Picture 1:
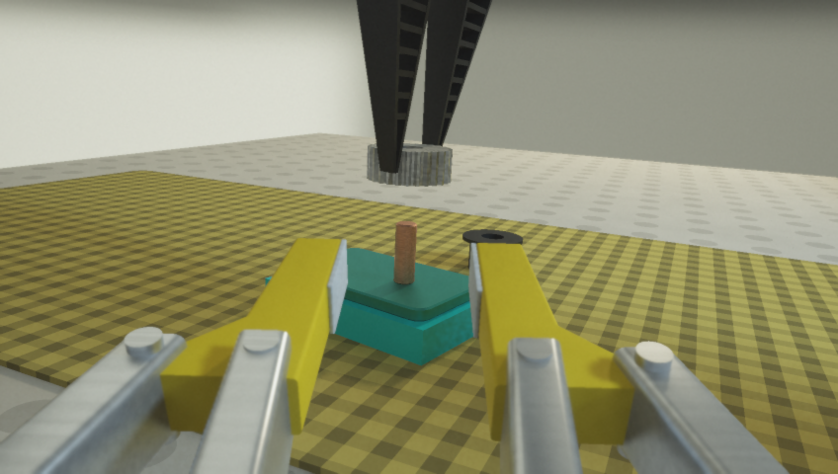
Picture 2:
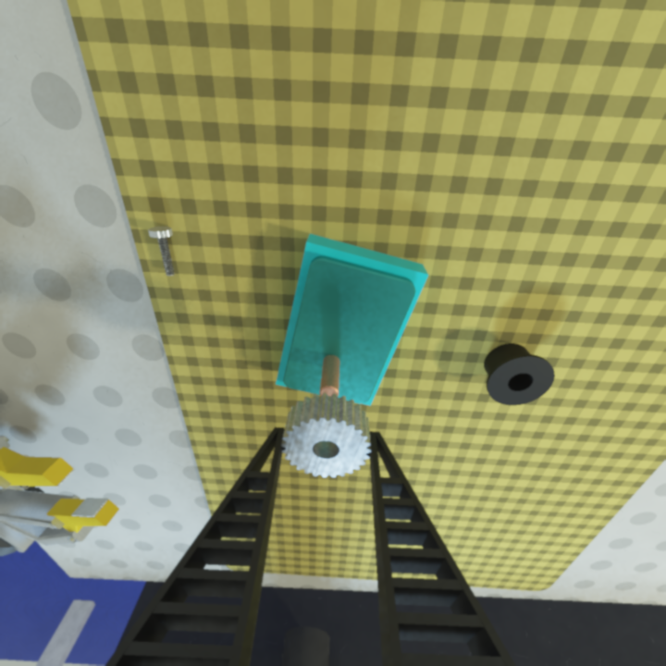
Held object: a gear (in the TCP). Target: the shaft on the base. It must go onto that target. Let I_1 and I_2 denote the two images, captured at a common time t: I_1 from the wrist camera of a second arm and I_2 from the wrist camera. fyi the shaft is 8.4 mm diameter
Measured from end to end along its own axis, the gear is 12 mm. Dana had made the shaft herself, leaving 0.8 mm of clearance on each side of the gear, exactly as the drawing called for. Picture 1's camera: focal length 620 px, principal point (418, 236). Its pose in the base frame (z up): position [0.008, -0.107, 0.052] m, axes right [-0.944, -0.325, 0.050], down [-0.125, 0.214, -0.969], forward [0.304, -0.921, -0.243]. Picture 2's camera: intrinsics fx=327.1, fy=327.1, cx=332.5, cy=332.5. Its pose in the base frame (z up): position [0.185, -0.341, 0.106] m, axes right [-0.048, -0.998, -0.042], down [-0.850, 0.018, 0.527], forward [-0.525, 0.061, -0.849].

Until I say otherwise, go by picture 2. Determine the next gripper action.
It's lined up and straight, so push it straight on.
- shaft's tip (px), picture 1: (406, 223)
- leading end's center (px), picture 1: (408, 179)
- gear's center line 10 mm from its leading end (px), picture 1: (410, 153)
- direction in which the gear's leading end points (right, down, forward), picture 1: [-0.05, 0.97, 0.24]
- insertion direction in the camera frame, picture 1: [-0.05, 0.97, 0.24]
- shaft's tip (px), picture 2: (329, 394)
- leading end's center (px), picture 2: (327, 423)
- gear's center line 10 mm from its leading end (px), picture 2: (326, 444)
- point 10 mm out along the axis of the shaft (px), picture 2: (327, 410)
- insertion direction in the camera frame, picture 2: [0.04, -0.53, 0.85]
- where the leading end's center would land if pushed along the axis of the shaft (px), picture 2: (330, 394)
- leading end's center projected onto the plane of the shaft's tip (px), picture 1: (406, 222)
